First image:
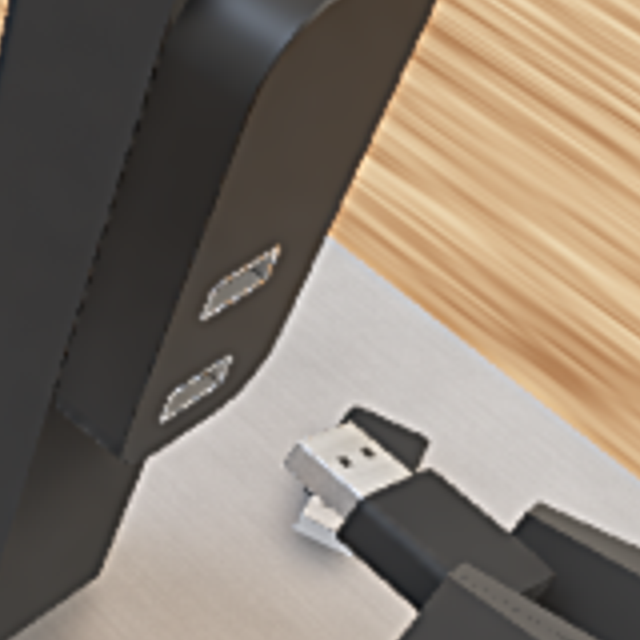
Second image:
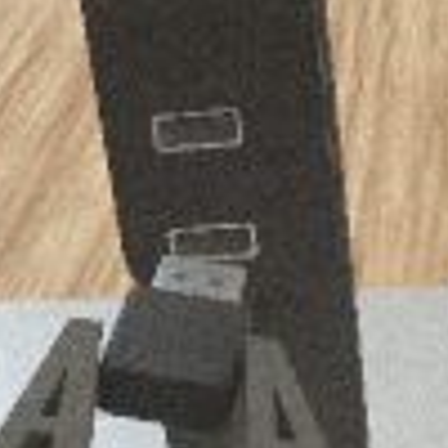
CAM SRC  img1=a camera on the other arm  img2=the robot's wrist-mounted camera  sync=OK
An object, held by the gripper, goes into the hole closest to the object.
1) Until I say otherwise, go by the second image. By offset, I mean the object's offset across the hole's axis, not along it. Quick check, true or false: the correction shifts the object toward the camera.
False
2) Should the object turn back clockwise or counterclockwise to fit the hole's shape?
counterclockwise
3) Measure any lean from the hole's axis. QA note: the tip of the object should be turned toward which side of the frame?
Left
